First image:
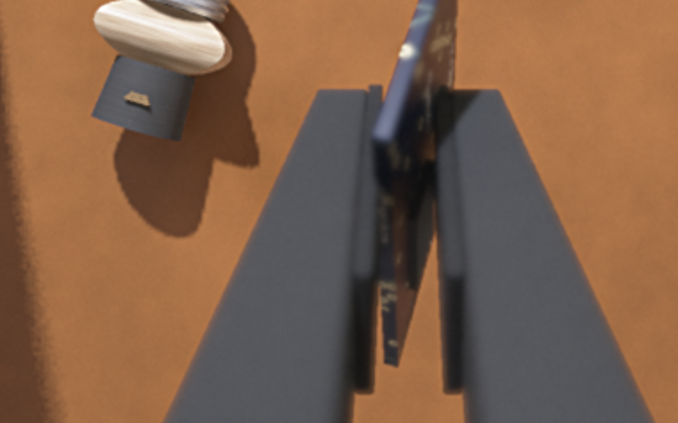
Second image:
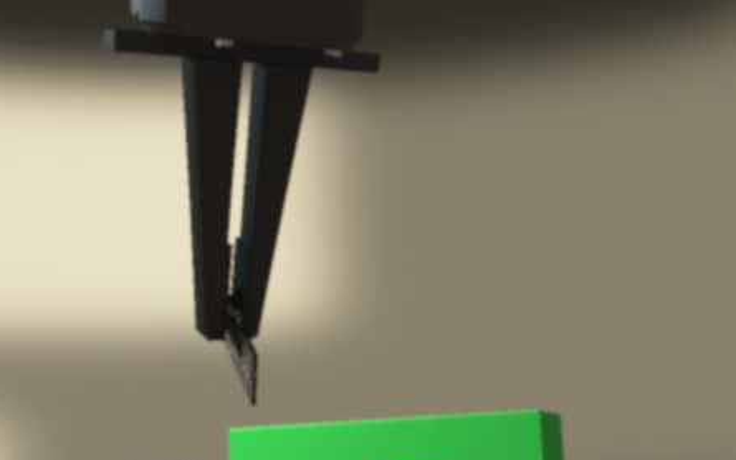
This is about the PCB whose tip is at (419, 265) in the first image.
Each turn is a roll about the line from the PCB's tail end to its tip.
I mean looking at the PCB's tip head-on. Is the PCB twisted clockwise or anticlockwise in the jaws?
Anticlockwise
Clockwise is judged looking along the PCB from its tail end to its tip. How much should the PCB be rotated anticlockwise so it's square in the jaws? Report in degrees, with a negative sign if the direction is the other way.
15
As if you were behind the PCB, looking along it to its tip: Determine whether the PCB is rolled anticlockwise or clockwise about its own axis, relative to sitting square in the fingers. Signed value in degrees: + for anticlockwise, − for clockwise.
-15
